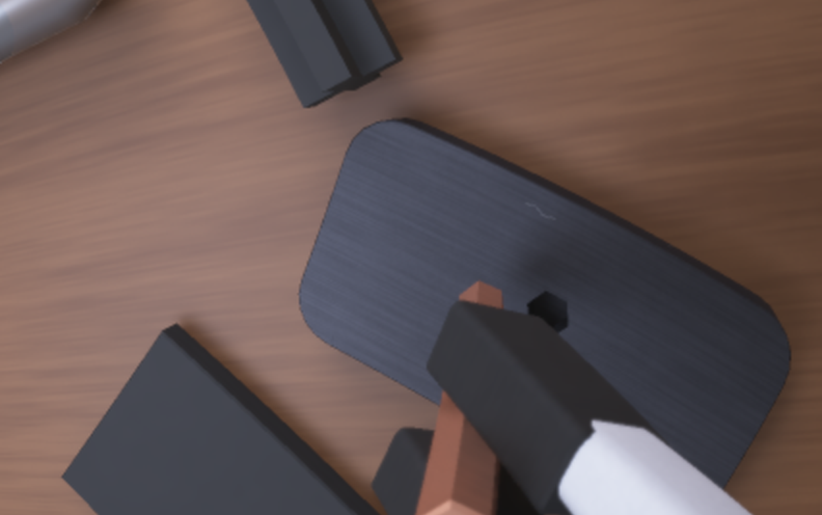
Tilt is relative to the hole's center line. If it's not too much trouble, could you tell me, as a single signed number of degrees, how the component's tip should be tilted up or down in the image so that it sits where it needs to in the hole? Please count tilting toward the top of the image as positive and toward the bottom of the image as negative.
-1.7°
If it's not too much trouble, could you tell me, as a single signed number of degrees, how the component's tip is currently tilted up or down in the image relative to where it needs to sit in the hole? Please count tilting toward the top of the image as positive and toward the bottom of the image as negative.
+1.7°
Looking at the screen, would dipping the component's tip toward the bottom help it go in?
Yes
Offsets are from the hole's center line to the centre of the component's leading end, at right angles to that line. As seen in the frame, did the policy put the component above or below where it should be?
Above
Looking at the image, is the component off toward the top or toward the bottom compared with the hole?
It's off toward the top of the image.
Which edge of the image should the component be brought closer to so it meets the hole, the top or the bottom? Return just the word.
bottom
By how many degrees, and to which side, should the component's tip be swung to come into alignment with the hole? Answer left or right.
8.7 degrees, right
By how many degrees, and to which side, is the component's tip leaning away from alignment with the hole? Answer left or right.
8.7 degrees, left
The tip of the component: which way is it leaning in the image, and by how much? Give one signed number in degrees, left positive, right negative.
8.7°
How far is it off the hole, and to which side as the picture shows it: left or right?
11.8 mm to the left
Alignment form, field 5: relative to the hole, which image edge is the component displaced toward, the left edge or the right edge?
Left edge
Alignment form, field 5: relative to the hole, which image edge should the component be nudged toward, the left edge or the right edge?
Right edge
